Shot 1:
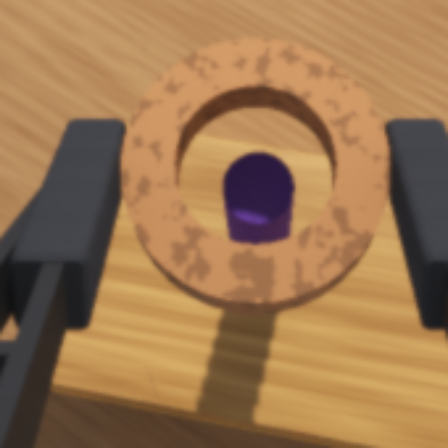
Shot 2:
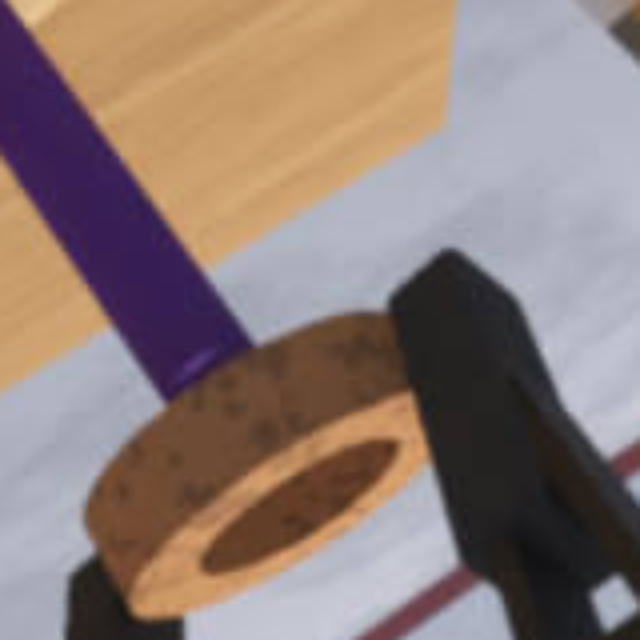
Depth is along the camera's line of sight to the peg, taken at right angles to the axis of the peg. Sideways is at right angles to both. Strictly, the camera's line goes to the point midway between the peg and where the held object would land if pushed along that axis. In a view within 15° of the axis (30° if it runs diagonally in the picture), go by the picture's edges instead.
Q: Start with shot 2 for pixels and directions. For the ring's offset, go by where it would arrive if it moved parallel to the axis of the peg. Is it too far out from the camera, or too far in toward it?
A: Too far in toward the camera, 1.0 mm.
